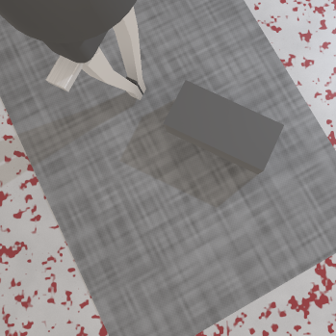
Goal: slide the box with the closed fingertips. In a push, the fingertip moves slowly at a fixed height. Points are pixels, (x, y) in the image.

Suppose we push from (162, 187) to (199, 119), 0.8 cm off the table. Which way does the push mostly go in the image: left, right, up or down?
up

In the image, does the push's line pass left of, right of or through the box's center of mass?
Left of it

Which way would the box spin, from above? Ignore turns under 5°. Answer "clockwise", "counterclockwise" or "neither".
clockwise
